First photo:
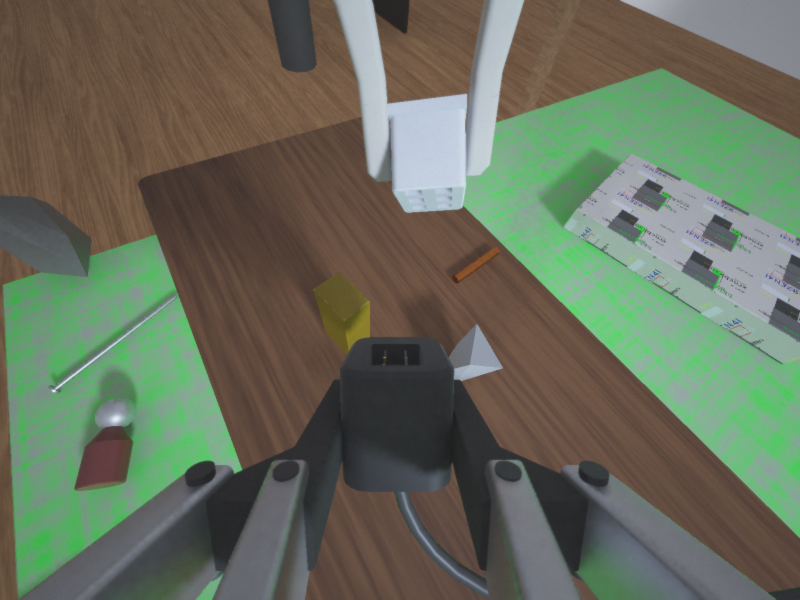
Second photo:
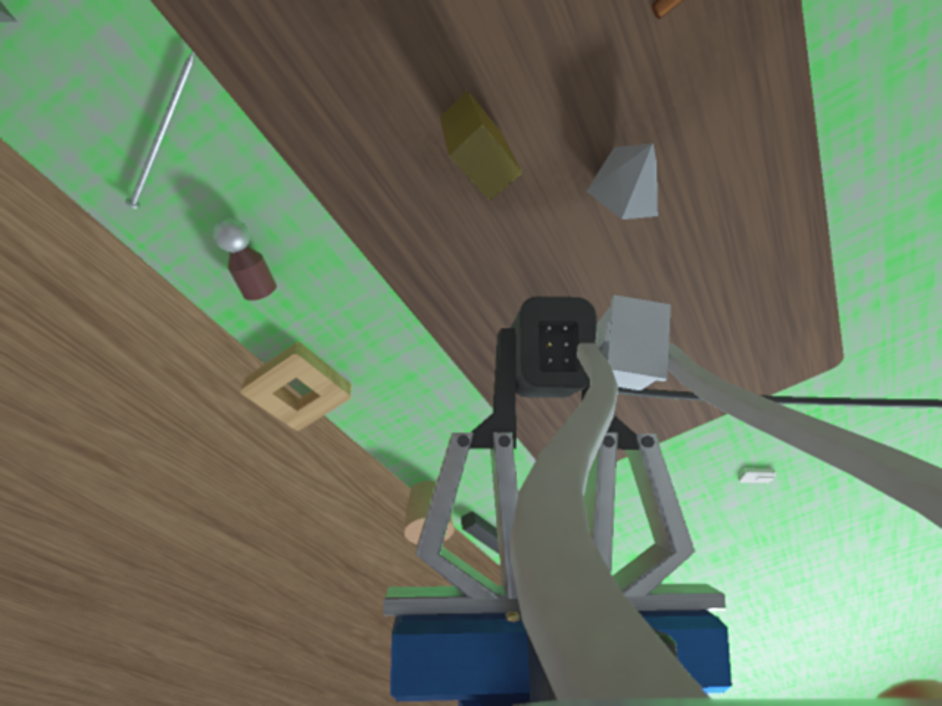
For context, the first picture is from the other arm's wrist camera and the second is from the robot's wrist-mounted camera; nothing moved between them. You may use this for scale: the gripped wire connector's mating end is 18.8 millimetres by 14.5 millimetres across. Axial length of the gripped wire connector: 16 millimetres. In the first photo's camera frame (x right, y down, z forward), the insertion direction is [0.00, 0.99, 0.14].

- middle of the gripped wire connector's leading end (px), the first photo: (430, 201)
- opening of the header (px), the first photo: (395, 353)
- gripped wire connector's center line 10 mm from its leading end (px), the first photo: (429, 155)
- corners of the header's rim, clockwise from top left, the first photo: (371, 343), (419, 343), (425, 365), (365, 365)
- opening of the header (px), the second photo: (559, 346)
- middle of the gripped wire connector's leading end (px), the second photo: (619, 354)
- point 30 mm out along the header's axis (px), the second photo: (581, 324)
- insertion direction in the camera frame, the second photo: [-0.07, 0.22, 0.97]
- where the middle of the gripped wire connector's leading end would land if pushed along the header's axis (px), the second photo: (582, 376)
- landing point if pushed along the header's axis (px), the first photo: (428, 367)

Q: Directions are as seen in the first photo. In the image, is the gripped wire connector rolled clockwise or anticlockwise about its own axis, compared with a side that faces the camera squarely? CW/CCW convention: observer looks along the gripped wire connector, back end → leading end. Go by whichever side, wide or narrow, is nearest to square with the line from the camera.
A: clockwise

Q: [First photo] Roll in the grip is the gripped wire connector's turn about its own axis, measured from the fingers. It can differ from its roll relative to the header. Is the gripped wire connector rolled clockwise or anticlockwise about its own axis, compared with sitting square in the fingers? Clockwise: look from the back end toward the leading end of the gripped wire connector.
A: clockwise

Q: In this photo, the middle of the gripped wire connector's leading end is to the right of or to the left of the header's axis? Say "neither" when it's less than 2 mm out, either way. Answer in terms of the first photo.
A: right

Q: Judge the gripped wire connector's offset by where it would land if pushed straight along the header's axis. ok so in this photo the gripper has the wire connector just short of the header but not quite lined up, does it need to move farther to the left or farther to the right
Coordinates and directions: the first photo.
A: farther to the left

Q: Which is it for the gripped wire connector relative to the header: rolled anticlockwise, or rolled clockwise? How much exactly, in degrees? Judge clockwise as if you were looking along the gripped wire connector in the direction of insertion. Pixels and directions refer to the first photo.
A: 10 degrees clockwise

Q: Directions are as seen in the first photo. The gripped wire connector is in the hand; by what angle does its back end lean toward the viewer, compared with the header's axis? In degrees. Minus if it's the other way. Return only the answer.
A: -5

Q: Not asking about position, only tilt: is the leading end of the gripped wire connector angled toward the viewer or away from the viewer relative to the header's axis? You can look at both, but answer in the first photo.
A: toward

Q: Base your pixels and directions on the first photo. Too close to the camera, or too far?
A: Too close.
